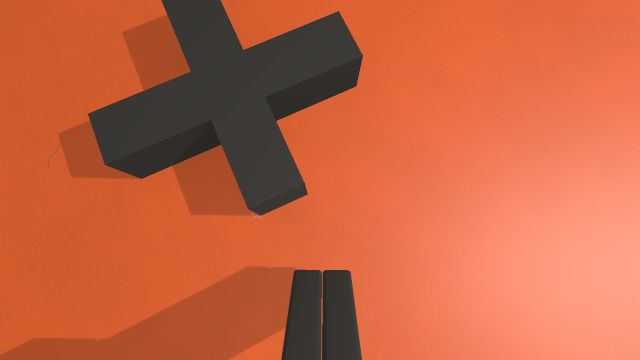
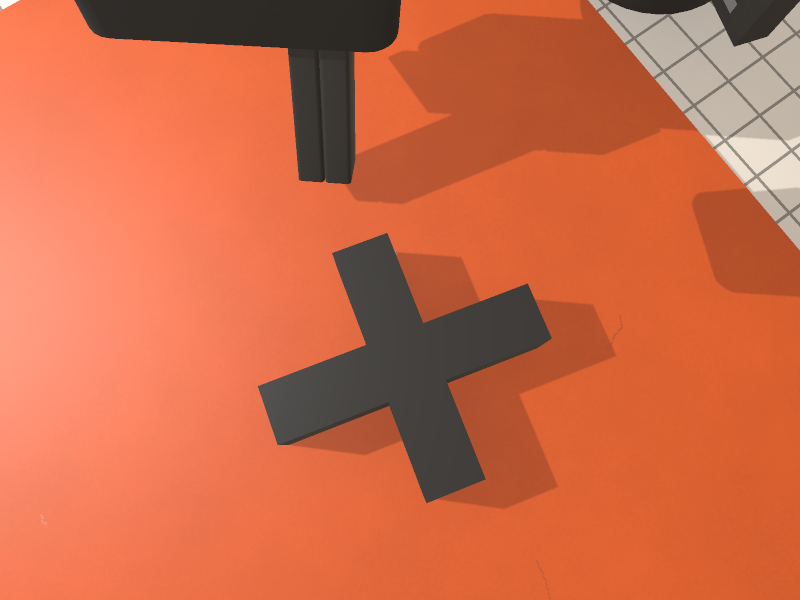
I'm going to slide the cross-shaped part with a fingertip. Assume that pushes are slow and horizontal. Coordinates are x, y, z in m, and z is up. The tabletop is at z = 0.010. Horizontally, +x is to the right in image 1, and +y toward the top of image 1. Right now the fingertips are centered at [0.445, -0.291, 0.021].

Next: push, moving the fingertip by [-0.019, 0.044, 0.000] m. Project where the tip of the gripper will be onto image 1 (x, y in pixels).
[263, 150]

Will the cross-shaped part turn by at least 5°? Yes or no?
No
